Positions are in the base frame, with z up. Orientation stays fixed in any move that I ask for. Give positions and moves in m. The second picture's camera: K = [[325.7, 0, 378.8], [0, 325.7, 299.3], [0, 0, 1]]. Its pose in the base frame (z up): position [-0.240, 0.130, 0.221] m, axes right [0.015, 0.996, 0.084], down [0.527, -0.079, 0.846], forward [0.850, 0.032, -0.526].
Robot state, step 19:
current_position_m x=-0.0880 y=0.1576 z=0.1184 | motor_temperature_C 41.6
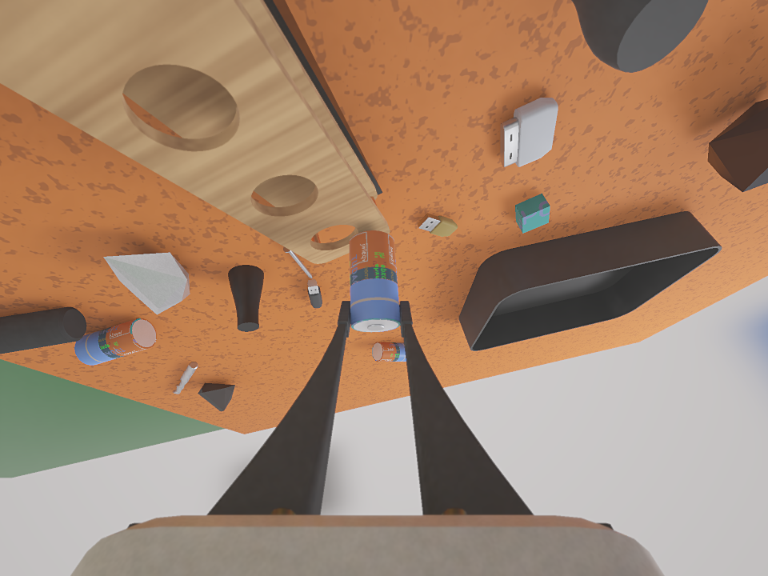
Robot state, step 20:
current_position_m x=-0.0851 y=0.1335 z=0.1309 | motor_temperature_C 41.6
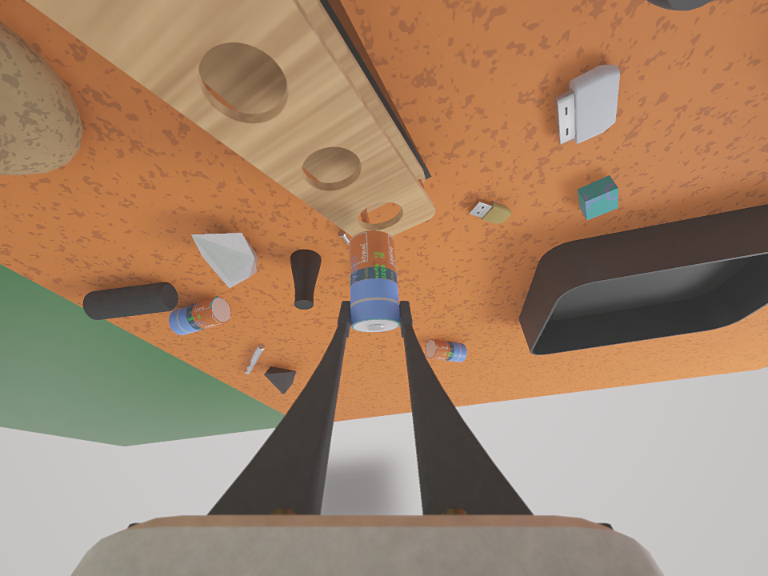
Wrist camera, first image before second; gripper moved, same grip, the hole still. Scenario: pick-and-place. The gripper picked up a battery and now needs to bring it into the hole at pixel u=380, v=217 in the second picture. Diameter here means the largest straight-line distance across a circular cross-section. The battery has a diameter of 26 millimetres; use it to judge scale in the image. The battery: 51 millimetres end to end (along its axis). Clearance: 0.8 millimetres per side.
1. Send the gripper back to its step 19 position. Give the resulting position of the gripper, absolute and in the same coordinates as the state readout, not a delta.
x=-0.0880 y=0.1576 z=0.1184
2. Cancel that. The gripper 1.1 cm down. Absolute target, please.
x=-0.0851 y=0.1335 z=0.1199
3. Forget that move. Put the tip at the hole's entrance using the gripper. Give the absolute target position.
x=-0.0882 y=0.1402 z=0.1144
